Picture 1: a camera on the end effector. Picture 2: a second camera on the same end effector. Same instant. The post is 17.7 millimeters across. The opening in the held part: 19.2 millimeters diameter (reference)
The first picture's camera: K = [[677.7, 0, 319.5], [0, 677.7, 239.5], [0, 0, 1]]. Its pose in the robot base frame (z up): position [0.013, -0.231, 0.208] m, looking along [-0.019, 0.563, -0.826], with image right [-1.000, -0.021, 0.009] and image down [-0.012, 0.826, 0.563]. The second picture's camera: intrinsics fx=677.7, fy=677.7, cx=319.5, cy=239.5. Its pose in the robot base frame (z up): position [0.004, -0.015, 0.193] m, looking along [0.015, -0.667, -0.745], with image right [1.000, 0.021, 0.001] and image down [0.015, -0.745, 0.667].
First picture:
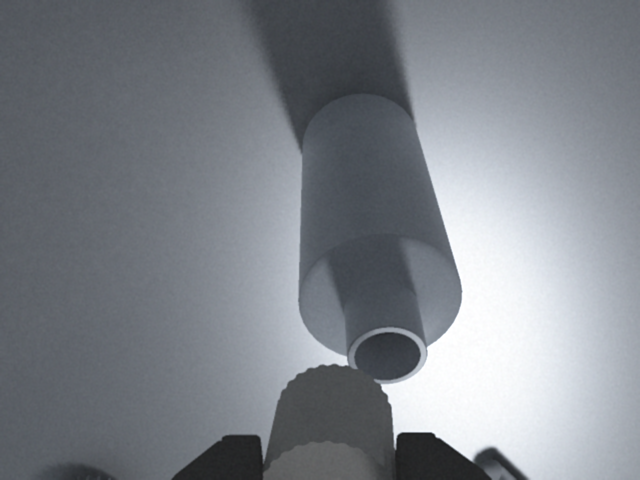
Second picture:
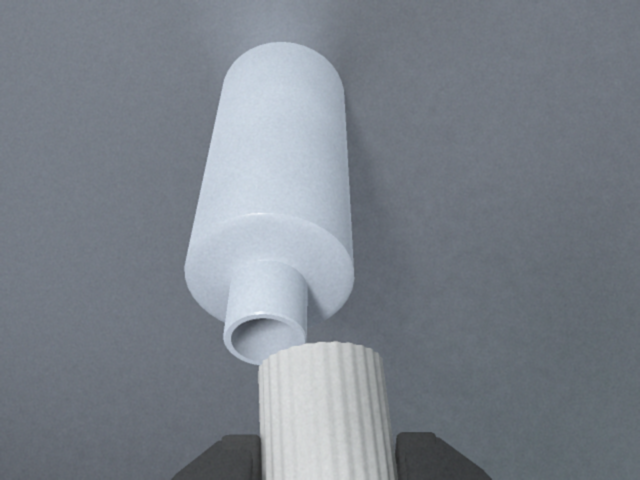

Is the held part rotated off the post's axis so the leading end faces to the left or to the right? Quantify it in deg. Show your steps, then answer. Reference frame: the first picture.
Leading end at x=334, y=415
10 mm back along its center line: x=331, y=444
If it were straight, that would be at x=335, y=454
The difference has a component of 2.5 px to the left
At about 5.12 px/mm, that's 2.5 / 5.12 = 0.5 mm
Its back end leans asin(0.5 / 10) = 3° that way, so its leading end points to the right
Answer: 3 degrees right
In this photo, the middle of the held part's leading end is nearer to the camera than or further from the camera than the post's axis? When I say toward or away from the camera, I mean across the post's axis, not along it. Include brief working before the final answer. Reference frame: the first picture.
The first picture: leading end at x=334, y=415, post at x=387, y=356
The second picture: leading end at x=320, y=367, post at x=265, y=340
Let g be the gap along the axis, d the offset away from the first picture's camera, and s the offset to the right in the first picture
s ≈ -12.3 mm
In the first picture it looks 10.6 mm out along the axis: 0.7 g + 0.71 d + 0.04 s = 10.6
In the second picture it looks 4.5 mm out along the axis: 0.77 g - 0.63 d + 0.12 s = 4.5
Solving: g = 11.4 mm, d = 4.4 mm
Answer: Further
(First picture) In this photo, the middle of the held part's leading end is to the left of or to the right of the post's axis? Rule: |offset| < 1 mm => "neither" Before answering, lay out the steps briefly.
Leading end at x=334, y=415, post at x=387, y=356
Gap along the axis ≈ 11.3 mm
Pushed straight on, it lands at x=332, y=375
Its miss has a component of 55.9 px to the left
Scale that way ≈ 4.56 px/mm
Offset = 55.9 / 4.56 = 12.3 mm
Answer: Left
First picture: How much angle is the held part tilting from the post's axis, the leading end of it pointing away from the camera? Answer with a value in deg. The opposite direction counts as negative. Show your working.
Leading end at x=334, y=415
10 mm back along its center line: x=331, y=444
If it were straight, that would be at x=335, y=454
The difference has a component of 9.1 px nearer to the camera
At about 3.35 px/mm, that's 9.1 / 3.35 = 2.7 mm
Its back end leans asin(2.7 / 10) = 16° that way, so its leading end points further from the camera
Answer: 16
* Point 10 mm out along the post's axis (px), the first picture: x=391, y=391
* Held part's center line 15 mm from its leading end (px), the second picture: x=326, y=444
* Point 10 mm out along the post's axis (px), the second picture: x=262, y=379
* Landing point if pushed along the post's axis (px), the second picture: x=320, y=323
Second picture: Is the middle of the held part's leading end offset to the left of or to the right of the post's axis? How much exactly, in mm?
11.5 mm right
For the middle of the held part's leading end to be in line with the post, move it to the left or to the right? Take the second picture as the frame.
Left
